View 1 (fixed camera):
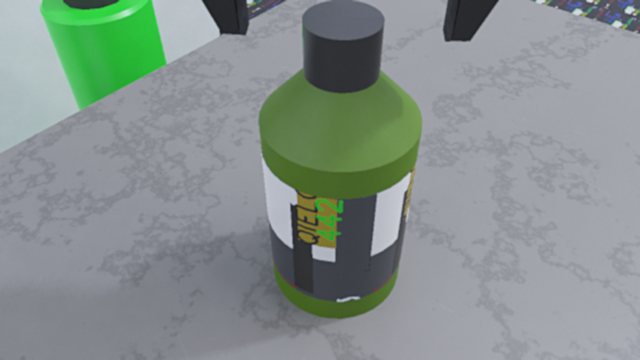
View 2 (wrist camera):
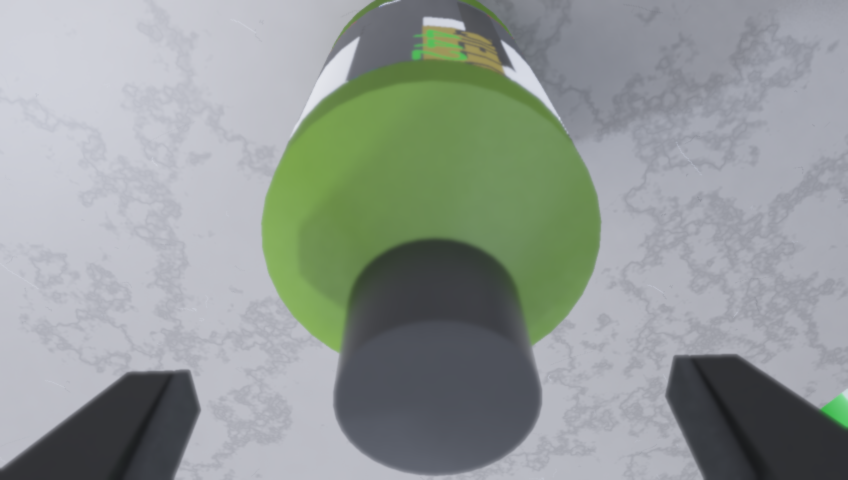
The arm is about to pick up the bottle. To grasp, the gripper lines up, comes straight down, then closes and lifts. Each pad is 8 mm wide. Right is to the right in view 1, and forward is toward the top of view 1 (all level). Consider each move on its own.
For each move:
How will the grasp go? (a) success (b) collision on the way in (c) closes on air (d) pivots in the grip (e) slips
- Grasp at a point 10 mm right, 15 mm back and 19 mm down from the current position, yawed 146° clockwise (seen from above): e
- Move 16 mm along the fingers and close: a
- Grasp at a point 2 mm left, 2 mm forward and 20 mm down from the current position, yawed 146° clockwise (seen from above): a
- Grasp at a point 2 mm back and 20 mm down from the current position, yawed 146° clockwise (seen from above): a
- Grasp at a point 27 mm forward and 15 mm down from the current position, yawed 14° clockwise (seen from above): c
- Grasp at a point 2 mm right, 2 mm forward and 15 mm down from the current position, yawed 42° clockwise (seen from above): a
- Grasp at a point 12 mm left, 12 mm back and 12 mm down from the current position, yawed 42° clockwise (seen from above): e
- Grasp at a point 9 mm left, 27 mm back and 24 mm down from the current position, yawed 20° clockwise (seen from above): e
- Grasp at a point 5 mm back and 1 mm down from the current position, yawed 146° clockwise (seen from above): a
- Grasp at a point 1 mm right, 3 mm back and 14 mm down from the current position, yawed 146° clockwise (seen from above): a
